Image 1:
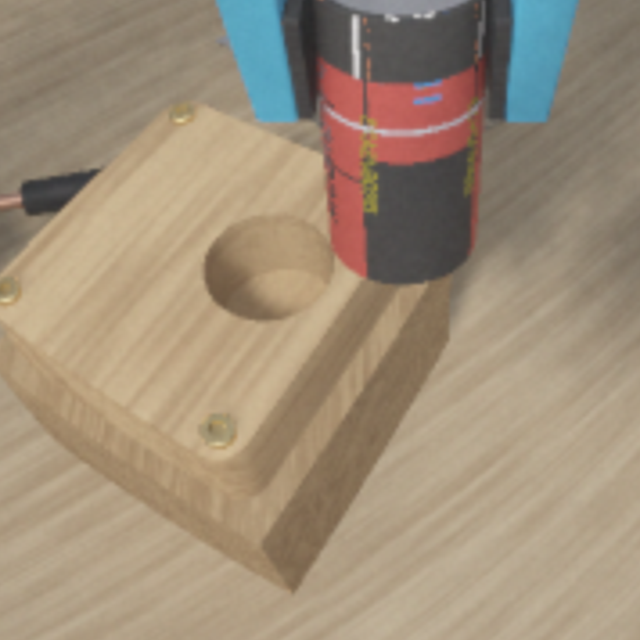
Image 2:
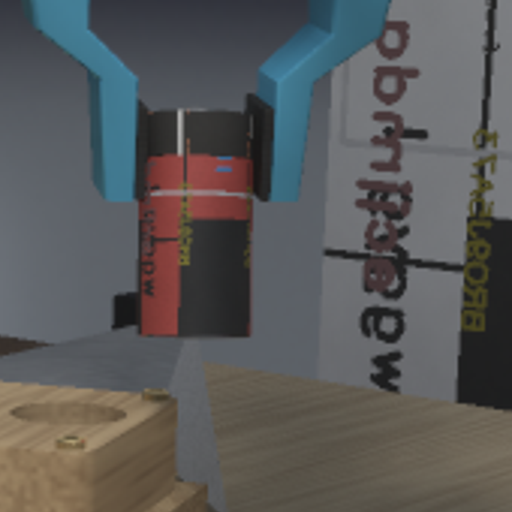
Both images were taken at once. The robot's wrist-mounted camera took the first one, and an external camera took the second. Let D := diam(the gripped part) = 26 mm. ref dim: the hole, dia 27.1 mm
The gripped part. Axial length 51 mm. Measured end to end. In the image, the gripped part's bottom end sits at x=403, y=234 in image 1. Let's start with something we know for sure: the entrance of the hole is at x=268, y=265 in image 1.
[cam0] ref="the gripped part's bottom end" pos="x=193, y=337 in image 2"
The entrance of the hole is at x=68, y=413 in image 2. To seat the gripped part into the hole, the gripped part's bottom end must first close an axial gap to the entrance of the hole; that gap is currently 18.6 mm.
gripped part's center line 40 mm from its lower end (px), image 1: x=401, y=37
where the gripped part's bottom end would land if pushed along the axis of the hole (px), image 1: x=405, y=291
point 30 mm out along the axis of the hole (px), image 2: x=70, y=283
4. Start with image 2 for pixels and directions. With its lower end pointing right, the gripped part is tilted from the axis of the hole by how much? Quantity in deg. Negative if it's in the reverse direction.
1
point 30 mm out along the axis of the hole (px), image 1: x=244, y=165
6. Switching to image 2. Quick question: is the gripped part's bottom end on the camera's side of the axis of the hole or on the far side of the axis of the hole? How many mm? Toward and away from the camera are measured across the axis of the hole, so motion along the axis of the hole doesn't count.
camera's side, 1.2 mm
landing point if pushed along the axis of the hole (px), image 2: x=191, y=417
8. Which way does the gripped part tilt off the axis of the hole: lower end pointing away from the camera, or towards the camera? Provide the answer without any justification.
towards
